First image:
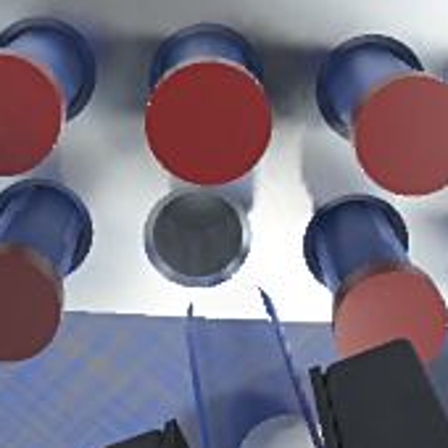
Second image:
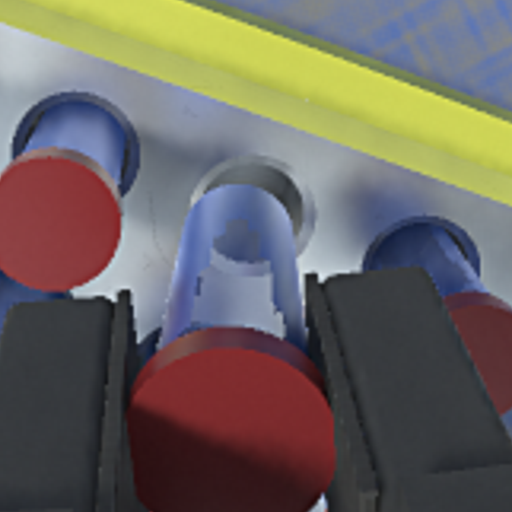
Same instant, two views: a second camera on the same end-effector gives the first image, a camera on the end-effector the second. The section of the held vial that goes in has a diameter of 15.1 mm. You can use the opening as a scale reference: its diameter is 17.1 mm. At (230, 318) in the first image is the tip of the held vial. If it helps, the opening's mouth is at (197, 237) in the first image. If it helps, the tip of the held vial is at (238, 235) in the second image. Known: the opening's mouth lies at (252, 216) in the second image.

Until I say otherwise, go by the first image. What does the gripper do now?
Swing the held vial's tail end 4° left, pivoting on its tip. Move the held vial 5.0 mm left and 4.6 mm to the near side. Then guide it straight in.
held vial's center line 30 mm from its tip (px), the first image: (253, 413)
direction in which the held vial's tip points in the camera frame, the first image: [-0.11, -0.38, 0.92]
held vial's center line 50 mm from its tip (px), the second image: (232, 373)
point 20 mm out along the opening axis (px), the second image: (260, 257)
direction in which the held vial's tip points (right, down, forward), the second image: [0.05, -0.19, 0.98]
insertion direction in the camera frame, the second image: [-0.01, -0.23, 0.97]
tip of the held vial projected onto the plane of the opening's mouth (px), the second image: (229, 182)
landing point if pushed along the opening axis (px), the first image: (225, 259)
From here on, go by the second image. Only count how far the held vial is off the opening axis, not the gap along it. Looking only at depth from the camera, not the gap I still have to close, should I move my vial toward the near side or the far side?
Toward the far side.
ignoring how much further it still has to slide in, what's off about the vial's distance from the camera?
it's too close
